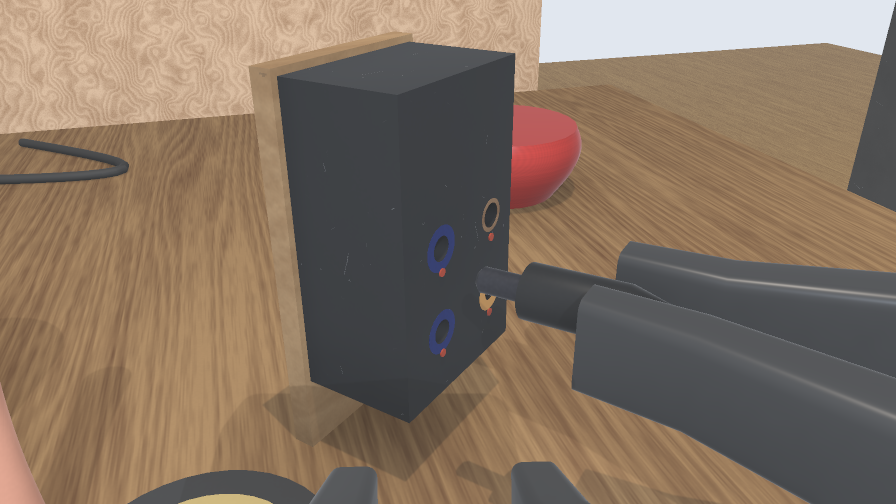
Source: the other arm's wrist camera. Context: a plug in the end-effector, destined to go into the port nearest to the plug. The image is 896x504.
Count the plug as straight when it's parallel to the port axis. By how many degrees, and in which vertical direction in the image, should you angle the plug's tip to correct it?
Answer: 2° up
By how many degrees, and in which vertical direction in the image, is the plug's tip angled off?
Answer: 2° down
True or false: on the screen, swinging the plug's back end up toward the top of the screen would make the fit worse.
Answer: True
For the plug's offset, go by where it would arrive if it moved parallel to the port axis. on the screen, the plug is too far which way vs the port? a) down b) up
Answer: a
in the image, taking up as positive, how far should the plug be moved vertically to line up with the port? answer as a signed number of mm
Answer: +3.8 mm
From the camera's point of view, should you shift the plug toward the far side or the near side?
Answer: The far side
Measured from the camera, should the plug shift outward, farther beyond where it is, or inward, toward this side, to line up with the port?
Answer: Outward
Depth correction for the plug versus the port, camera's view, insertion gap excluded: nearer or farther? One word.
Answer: farther
